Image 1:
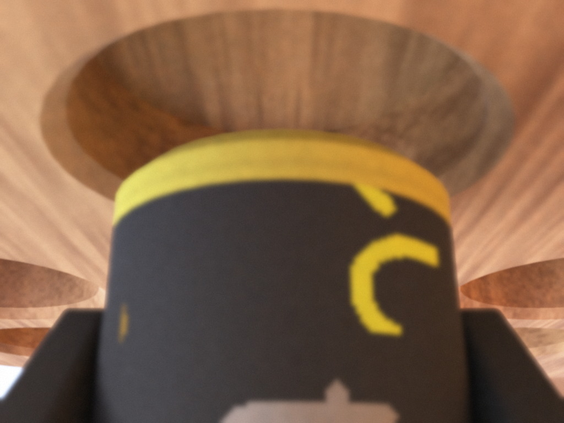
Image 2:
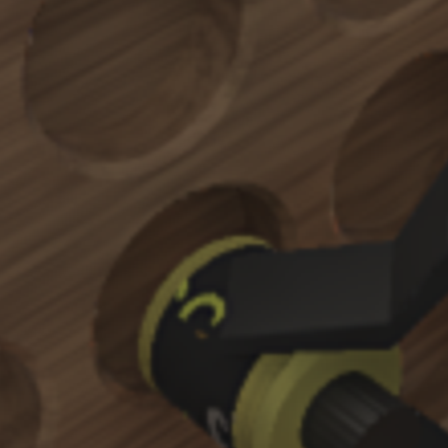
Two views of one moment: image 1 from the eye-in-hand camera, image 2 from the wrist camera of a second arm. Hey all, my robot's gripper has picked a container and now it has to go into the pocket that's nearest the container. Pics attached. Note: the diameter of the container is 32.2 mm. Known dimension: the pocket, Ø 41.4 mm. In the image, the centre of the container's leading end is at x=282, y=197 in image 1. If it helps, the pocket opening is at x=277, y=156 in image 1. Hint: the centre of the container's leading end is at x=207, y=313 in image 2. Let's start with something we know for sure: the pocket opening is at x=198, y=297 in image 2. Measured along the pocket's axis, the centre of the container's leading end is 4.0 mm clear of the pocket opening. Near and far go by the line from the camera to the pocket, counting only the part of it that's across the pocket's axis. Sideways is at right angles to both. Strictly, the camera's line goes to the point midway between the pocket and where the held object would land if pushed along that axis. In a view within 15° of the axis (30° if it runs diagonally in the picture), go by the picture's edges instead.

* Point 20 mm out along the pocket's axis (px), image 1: x=277, y=357
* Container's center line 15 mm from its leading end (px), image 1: x=282, y=348
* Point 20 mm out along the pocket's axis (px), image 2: x=269, y=352
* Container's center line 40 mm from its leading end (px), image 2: x=356, y=428
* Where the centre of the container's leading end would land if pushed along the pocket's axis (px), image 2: x=193, y=302
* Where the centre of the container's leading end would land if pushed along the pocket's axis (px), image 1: x=282, y=161

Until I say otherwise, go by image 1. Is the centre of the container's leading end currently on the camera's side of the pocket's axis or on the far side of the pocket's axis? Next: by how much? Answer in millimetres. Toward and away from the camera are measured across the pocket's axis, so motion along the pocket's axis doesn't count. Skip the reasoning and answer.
Far side, 1.2 mm

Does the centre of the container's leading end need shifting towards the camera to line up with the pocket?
Yes
